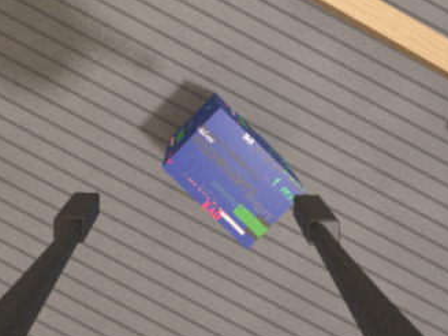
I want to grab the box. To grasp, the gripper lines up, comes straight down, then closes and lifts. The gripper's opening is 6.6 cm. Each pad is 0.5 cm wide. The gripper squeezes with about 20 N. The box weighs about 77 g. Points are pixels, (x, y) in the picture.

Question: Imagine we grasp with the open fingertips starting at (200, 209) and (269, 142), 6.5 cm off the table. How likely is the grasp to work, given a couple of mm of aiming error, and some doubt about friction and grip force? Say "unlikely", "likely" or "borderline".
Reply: borderline
